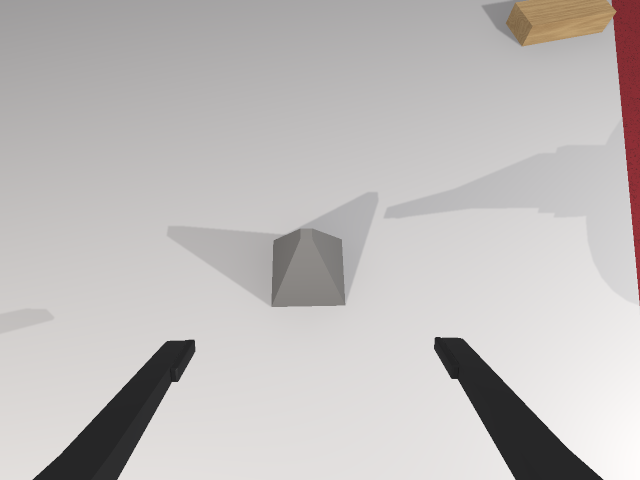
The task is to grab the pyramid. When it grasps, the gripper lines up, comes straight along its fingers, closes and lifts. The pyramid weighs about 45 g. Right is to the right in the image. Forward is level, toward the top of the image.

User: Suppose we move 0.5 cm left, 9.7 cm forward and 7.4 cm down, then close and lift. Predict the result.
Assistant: The fingers miss it, and close on air.

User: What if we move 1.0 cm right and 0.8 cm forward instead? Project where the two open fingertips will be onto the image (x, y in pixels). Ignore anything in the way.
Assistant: (226, 323) and (459, 321)

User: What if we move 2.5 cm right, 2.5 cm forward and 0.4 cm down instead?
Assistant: (274, 280) and (489, 278)
